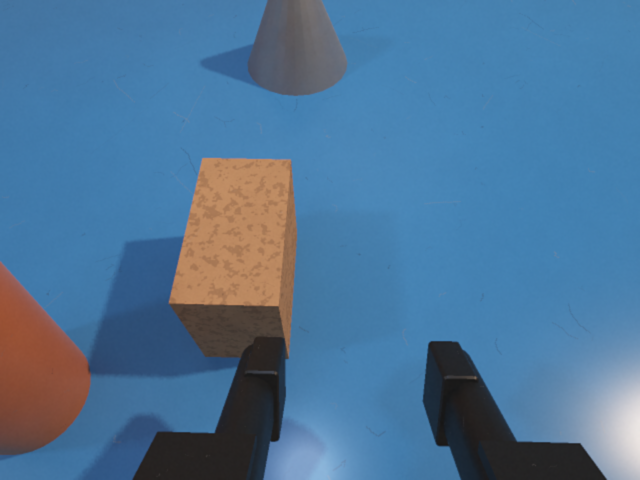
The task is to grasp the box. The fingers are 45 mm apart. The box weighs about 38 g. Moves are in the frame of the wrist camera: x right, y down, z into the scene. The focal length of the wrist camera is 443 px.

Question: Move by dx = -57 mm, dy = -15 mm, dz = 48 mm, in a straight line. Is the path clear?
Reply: No

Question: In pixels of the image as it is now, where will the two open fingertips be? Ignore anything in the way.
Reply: [161, 303] and [265, 305]

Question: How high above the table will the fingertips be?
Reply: 24 mm
